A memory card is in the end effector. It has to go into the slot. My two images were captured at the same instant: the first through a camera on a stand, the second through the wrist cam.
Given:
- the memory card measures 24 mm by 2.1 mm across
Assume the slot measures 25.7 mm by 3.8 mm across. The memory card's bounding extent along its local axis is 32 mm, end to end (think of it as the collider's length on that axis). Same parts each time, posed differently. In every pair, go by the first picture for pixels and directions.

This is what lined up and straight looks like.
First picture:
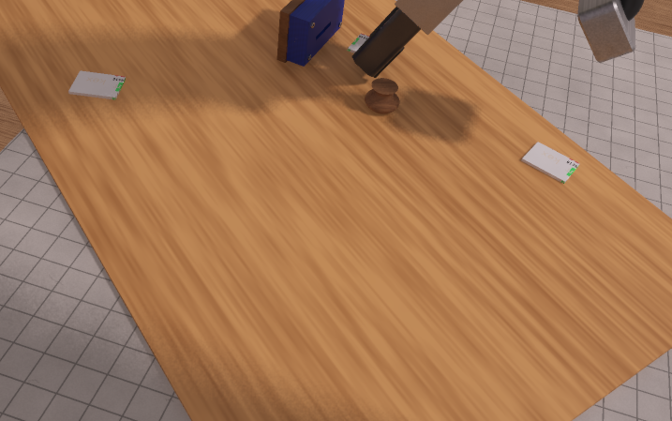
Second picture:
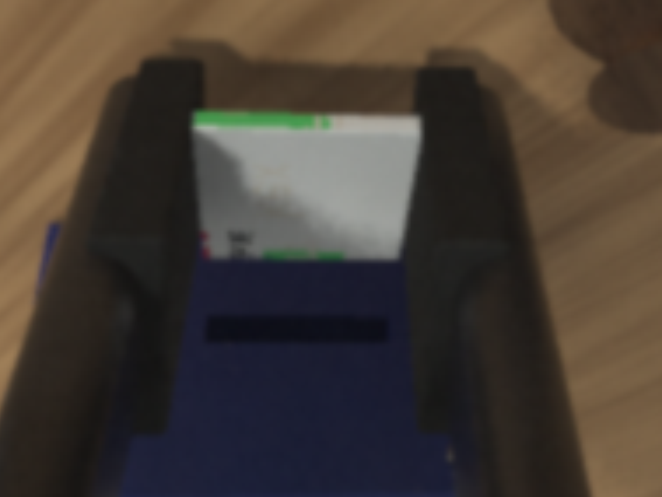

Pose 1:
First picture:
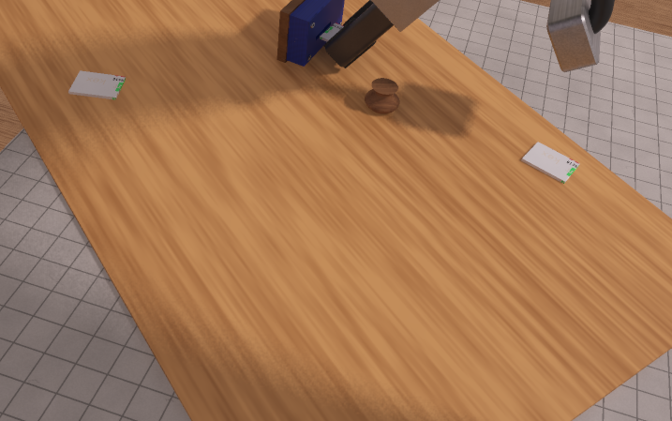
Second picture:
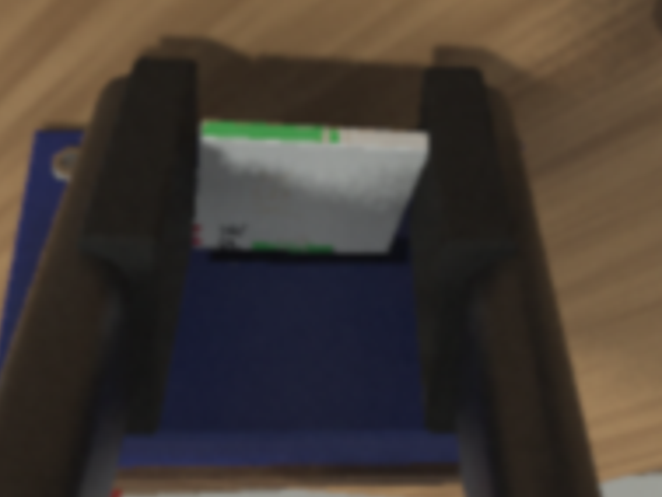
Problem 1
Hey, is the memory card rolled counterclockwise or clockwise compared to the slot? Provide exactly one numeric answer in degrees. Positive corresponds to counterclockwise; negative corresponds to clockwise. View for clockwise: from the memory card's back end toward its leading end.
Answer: 0
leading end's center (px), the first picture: (327, 30)
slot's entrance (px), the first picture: (323, 30)
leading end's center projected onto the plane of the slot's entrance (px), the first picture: (324, 29)
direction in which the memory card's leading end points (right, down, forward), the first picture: [-0.86, -0.41, 0.29]

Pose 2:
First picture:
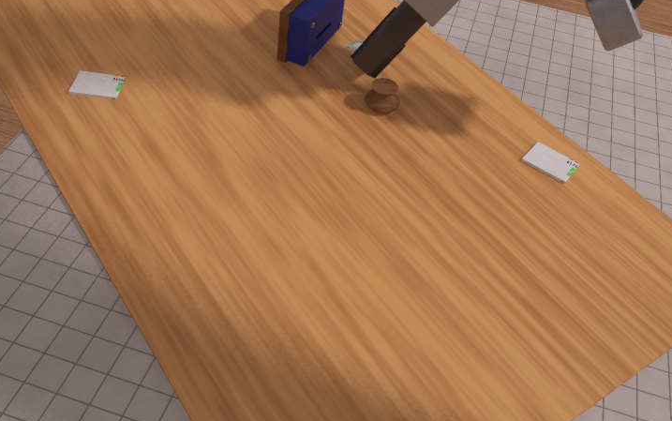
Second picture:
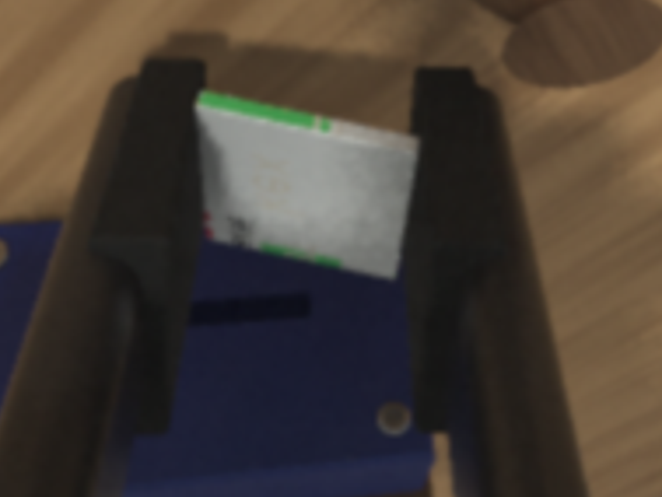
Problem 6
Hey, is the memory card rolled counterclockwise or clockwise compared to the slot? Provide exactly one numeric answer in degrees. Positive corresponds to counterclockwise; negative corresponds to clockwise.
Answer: -19
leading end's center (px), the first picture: (351, 43)
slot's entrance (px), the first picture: (323, 30)
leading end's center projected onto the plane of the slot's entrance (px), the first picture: (318, 32)
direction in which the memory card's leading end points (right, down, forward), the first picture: [-0.92, -0.33, 0.22]

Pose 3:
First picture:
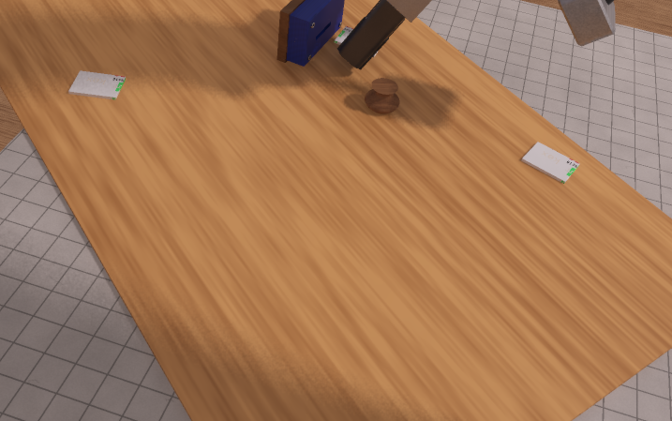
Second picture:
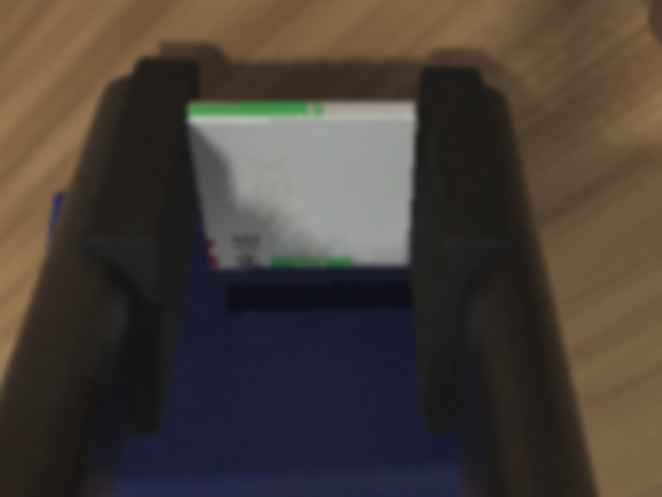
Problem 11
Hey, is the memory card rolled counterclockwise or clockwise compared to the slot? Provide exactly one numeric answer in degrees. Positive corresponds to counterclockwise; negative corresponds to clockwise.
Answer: -2
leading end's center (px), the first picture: (339, 34)
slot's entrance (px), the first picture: (323, 30)
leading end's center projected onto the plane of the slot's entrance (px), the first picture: (324, 28)
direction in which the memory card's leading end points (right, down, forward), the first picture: [-0.92, -0.37, 0.16]

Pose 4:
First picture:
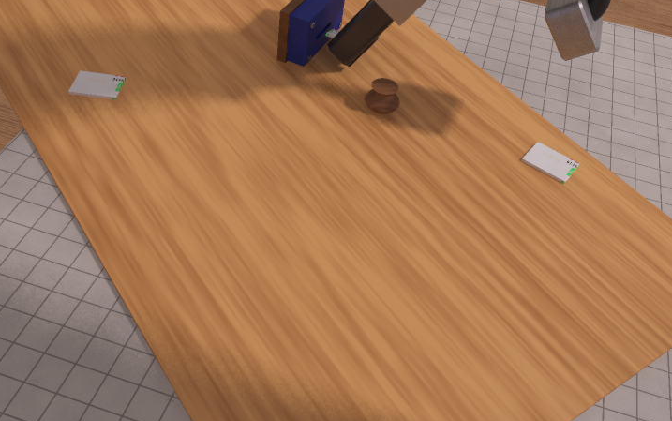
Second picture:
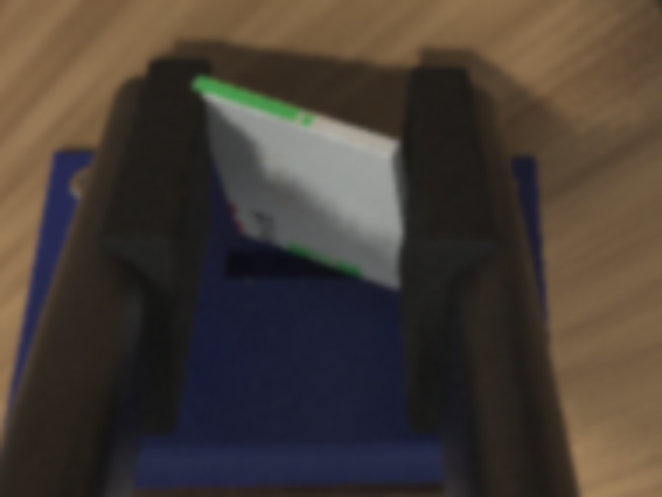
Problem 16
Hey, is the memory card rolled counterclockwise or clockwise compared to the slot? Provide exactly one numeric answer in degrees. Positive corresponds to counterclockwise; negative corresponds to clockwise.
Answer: -24
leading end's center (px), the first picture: (328, 32)
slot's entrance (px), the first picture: (323, 30)
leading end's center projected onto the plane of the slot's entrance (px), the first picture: (323, 30)
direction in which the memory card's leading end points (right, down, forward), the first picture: [-0.93, -0.34, 0.10]
